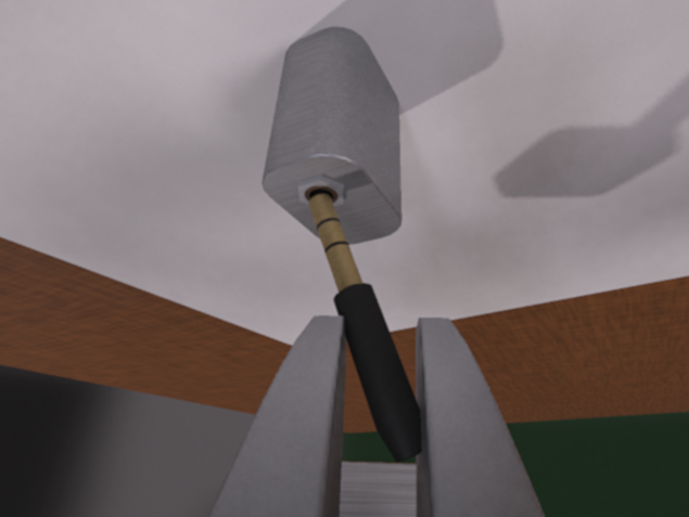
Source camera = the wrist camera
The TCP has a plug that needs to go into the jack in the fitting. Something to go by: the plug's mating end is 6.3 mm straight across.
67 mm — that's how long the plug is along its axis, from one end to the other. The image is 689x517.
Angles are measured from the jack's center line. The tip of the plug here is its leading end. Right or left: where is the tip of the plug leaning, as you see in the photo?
left

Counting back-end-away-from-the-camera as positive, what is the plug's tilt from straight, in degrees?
-4 degrees

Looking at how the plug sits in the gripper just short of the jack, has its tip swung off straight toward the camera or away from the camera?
Its tip has swung 4° away from the camera.
